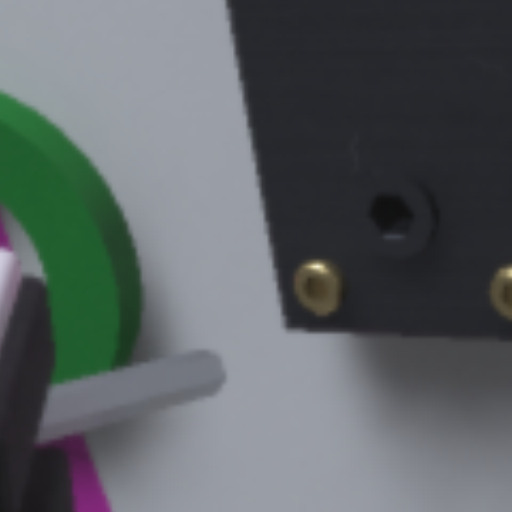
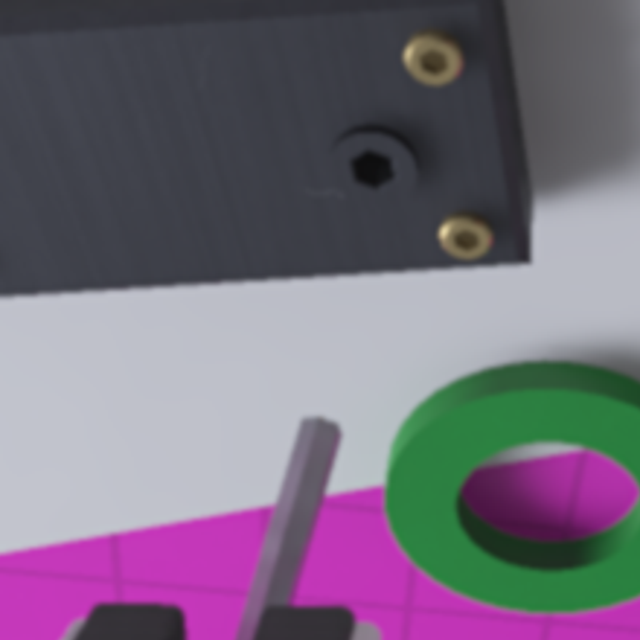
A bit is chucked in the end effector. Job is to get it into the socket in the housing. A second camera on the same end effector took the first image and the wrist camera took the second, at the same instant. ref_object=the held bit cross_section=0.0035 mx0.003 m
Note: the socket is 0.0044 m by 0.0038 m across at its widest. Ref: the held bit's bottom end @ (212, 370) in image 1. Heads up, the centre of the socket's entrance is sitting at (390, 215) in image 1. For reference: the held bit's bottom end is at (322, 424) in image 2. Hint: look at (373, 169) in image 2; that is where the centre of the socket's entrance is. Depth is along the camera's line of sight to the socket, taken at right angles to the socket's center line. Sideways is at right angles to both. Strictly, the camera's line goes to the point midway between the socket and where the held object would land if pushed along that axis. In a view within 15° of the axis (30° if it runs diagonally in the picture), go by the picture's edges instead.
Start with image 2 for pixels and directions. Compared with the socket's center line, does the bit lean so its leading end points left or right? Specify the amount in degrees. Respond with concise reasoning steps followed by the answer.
Leading end at (322, 424)
10 mm back along its center line: (289, 538)
If it were straight, that would be at (309, 518)
The difference has a component of 18.2 px left
At about 13.55 px/mm, that's 18.2 / 13.55 = 1.3 mm
Its back end leans asin(1.3 / 10) = 7° that way, so its leading end points right
Answer: right, 7°

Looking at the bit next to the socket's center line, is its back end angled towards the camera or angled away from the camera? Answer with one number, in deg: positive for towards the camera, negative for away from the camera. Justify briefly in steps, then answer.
Leading end at (322, 424)
10 mm back along its center line: (289, 538)
If it were straight, that would be at (309, 518)
The difference has a component of 29.3 px away from the camera
At about 8.76 px/mm, that's 29.3 / 8.76 = 3.3 mm
Its back end leans asin(3.3 / 10) = 19° that way, so its leading end points towards the camera
Answer: -19

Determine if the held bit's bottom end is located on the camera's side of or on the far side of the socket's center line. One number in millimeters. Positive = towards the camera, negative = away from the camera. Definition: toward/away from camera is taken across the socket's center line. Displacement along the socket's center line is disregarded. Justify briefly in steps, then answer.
Image 2: leading end at (322, 424), socket at (373, 169)
Image 1: leading end at (212, 370), socket at (390, 215)
Let g be the gap along the axis, d the offset away from image 2's camera, and s the offset to the right in image 2
s ≈ -1.3 mm
In image 2 it looks 19.9 mm out along the axis: 0.6 g + 0.8 d + 0.01 s = 19.9
In image 1 it looks -0.6 mm across the axis (down is positive): -0.83 d + 0.55 s = -0.6
Solving: g = 33.4 mm, d = -0.1 mm
Answer: 0.1

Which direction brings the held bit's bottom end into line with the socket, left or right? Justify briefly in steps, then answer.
Leading end at (322, 424), socket at (373, 169)
Gap along the axis ≈ 33.4 mm
Pushed straight in, it lands at (359, 166)
Its miss has a component of 14.3 px left
Scale that way ≈ 11.24 px/mm
Offset = 14.3 / 11.24 = 1.3 mm
Answer: right
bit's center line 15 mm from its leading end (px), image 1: (50, 413)
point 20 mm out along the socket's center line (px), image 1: (290, 310)
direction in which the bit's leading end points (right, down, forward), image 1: [0.64, -0.16, 0.75]
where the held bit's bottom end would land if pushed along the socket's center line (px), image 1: (393, 203)

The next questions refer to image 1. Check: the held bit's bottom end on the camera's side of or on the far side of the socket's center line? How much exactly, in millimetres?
camera's side, 1.1 mm

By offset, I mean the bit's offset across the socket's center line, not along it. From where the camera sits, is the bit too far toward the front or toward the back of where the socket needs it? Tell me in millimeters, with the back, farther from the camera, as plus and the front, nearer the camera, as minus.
-1.1 mm
